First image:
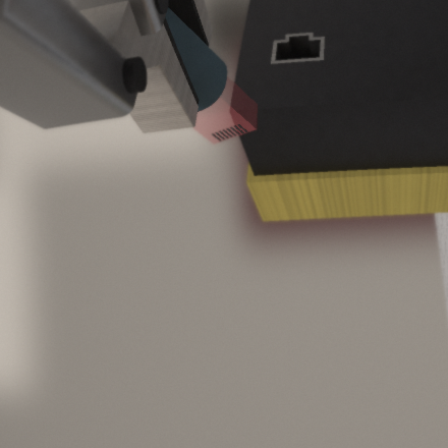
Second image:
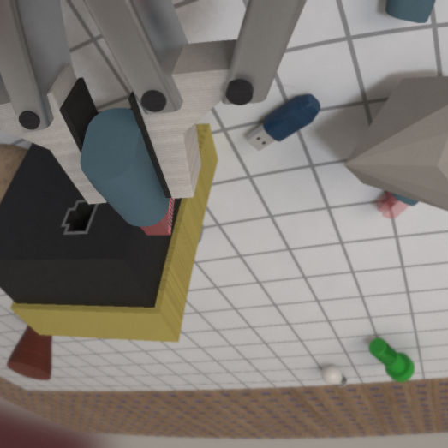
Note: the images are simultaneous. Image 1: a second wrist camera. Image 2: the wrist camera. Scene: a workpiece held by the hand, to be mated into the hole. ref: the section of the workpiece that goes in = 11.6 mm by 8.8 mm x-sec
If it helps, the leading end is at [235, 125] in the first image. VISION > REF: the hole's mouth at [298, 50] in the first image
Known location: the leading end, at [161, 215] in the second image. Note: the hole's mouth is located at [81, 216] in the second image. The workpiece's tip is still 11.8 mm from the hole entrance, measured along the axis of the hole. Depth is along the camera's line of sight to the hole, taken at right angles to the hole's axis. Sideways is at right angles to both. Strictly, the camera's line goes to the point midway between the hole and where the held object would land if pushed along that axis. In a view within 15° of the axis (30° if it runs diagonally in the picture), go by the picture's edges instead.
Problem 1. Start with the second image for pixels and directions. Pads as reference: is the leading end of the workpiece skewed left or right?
left
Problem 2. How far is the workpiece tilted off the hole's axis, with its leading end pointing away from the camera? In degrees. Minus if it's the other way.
20
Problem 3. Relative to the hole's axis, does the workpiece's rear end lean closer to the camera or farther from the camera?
closer
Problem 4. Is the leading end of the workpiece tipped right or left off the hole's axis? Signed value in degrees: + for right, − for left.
7
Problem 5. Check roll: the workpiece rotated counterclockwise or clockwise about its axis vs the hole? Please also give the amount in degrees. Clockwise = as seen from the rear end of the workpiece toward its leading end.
counterclockwise, 2 deg
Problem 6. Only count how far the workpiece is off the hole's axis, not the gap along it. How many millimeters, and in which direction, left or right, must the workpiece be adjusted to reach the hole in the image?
21 mm, left
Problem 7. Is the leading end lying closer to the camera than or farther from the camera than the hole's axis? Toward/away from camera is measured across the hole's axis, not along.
closer
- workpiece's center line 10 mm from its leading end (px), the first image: [209, 102]
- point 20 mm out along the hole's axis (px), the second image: [56, 175]
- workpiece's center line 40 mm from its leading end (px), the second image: [114, 149]
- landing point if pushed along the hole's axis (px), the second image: [172, 240]
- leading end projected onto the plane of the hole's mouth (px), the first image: [247, 155]
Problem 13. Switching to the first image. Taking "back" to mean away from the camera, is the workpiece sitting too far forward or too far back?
too far forward
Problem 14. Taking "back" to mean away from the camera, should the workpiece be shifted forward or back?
back
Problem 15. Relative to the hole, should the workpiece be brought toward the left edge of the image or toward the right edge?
It should be brought toward the right edge.
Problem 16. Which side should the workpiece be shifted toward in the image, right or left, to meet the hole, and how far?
Right, 20 mm
